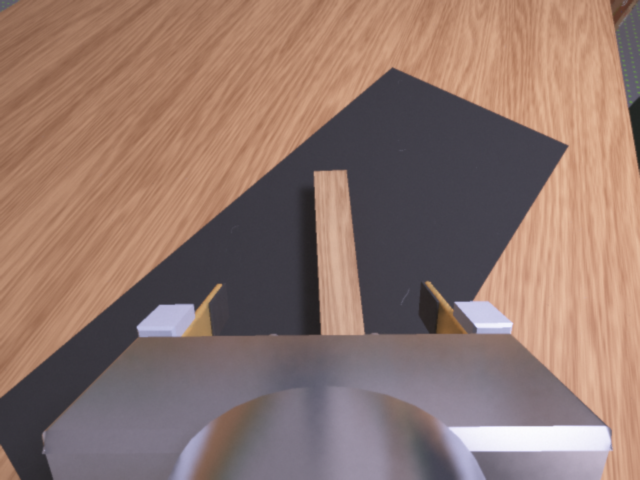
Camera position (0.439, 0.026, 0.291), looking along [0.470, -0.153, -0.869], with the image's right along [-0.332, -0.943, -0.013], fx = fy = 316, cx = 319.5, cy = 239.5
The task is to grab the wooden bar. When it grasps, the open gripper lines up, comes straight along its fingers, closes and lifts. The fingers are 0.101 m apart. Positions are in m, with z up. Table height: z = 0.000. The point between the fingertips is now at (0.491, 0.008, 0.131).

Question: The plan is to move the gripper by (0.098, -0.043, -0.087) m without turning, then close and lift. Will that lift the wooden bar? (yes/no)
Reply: no

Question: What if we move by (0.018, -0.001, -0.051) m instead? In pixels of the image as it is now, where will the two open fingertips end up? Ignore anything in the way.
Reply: (243, 300) and (388, 298)

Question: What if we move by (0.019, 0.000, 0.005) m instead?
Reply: (218, 265) and (404, 262)
